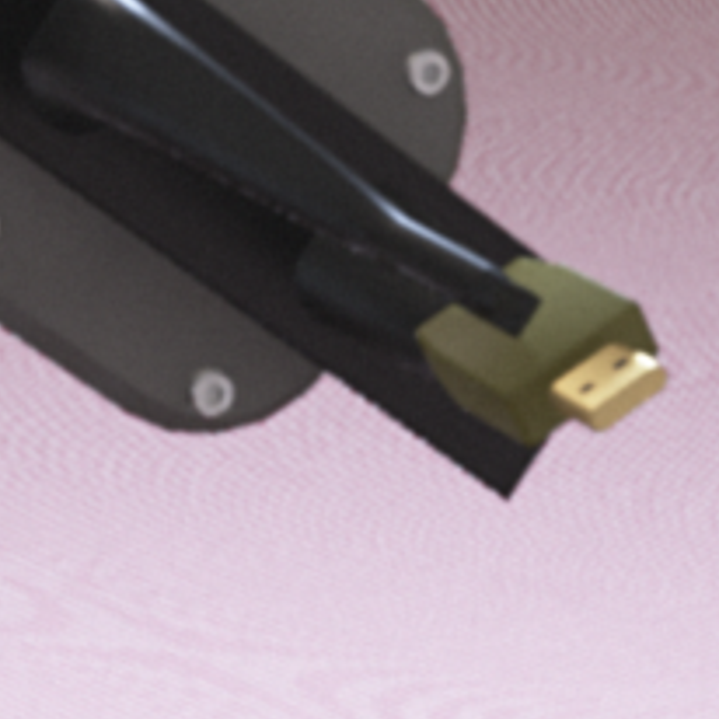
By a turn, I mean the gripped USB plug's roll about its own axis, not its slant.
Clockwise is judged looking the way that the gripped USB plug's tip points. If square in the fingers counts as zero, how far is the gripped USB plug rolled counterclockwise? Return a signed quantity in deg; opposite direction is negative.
25

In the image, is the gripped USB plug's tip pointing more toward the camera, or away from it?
Toward
